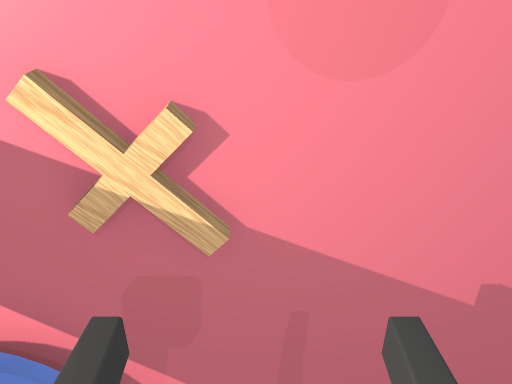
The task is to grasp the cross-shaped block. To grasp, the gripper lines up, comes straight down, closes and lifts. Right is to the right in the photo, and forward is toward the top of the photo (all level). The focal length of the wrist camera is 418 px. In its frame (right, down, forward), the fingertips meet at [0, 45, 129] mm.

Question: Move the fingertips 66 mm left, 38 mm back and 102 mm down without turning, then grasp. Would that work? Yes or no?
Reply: No

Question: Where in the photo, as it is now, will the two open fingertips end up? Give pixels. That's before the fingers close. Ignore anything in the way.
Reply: [67, 244] and [209, 244]
